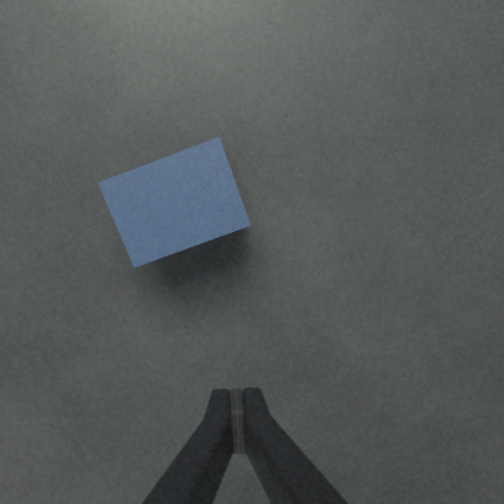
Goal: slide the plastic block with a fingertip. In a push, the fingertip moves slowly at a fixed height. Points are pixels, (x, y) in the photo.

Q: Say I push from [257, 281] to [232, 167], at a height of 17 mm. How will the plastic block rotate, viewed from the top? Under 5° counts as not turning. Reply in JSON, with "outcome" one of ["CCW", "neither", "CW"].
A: {"outcome": "CCW"}
